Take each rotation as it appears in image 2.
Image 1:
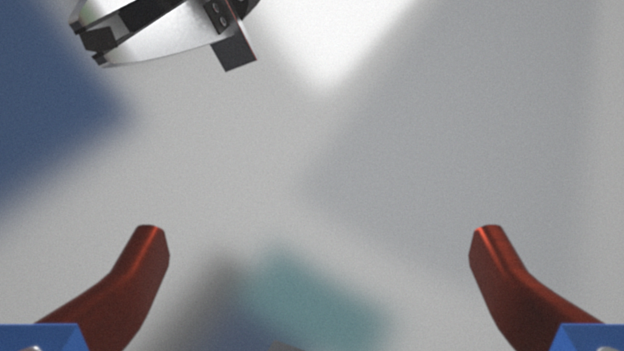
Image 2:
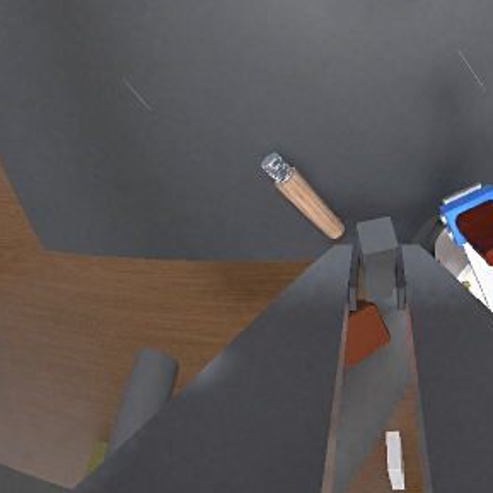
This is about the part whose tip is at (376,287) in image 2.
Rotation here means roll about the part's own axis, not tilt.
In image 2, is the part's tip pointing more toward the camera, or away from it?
Away
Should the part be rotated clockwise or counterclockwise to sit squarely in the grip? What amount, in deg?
14° clockwise
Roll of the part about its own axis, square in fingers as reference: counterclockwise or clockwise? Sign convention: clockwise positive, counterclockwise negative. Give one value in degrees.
-14
